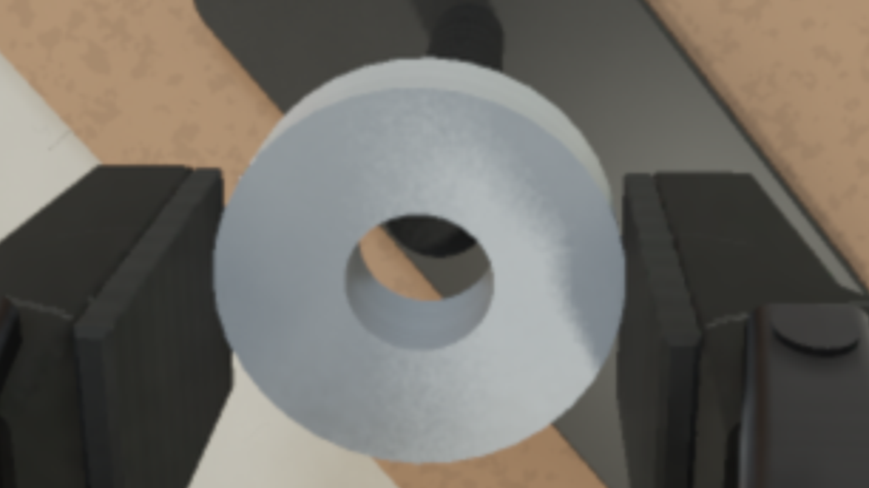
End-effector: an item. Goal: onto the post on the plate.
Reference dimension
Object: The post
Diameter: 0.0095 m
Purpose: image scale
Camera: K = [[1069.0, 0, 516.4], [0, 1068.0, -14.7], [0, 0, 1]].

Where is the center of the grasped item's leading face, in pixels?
(427, 238)

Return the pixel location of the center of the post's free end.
(437, 206)

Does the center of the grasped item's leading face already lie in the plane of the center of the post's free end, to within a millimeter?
Yes

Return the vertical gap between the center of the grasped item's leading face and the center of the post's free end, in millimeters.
0.1

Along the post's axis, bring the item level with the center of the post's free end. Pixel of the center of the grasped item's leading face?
(428, 237)

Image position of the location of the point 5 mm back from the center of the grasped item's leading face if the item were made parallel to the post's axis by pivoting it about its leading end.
(422, 266)

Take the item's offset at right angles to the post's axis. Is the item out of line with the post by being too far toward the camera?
No

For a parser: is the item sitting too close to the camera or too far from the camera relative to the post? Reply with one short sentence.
It is too far from the camera.

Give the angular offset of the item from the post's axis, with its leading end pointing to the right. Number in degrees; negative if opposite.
0.0
